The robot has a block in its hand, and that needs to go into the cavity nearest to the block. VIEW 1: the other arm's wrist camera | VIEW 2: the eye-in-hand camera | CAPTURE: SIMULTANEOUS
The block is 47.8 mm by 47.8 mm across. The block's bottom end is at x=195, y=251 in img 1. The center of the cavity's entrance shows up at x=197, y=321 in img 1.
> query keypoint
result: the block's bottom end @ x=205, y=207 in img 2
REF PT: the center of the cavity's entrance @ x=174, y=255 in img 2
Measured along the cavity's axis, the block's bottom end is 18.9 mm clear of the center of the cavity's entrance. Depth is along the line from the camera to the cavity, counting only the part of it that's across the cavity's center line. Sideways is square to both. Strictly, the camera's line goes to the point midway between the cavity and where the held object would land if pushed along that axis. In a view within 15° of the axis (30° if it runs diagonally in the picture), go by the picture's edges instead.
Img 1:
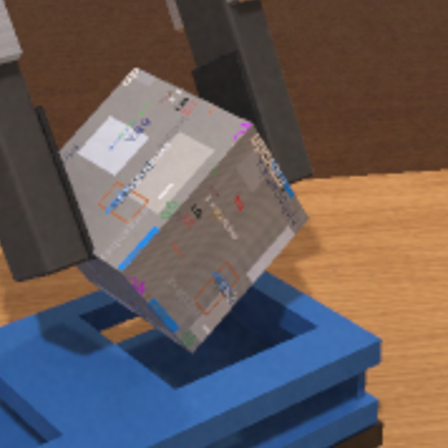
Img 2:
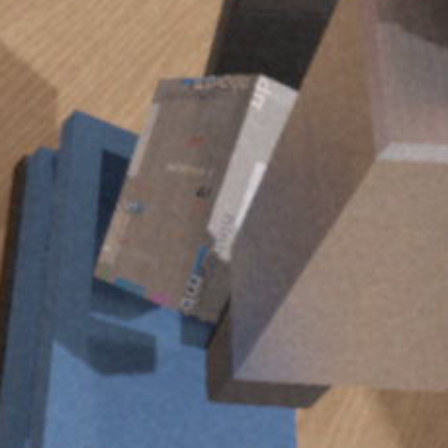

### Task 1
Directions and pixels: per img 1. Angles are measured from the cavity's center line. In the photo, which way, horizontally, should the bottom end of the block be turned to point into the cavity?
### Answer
Left

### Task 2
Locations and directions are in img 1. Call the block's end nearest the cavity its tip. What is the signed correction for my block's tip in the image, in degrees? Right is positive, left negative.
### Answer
-24°

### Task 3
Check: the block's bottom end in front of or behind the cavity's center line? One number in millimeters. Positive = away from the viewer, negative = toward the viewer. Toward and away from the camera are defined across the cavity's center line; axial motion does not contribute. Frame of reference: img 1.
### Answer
+5.8

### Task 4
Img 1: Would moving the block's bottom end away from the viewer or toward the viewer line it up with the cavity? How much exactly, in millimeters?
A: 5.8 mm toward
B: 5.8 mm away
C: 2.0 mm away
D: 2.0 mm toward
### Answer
A

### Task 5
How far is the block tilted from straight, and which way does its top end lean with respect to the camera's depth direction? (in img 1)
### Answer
22 degrees, top end toward the camera

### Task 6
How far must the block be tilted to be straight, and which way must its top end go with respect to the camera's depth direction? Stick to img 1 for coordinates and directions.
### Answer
22 degrees, top end away from the camera

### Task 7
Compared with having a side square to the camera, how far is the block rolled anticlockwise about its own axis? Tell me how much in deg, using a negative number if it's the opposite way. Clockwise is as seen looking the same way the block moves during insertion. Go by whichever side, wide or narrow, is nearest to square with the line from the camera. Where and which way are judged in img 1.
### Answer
+15

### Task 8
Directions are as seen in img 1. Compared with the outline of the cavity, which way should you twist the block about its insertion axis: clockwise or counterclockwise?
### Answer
Twist it clockwise.

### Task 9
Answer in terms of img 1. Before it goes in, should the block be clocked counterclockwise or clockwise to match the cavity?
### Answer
clockwise
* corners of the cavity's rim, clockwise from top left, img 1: x=78, y=315, x=215, y=263, x=319, y=327, x=175, y=389
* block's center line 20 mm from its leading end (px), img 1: x=161, y=206
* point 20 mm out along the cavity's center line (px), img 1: x=193, y=257
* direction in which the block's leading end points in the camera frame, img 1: [0.40, 0.44, 0.80]
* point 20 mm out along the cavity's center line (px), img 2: x=223, y=224
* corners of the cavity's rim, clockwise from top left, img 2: x=102, y=148, x=247, y=204, x=248, y=363, x=89, y=315
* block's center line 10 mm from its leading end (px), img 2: x=229, y=212
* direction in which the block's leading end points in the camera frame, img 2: [-0.37, -0.22, 0.90]
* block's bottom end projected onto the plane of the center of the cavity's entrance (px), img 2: x=161, y=237
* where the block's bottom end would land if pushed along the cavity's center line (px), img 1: x=198, y=310

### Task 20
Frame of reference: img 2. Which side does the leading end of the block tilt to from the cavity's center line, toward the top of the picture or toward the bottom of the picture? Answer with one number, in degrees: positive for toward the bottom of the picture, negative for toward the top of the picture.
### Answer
-25

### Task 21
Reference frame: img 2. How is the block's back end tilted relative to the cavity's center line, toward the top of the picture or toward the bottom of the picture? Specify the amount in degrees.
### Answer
25 degrees down
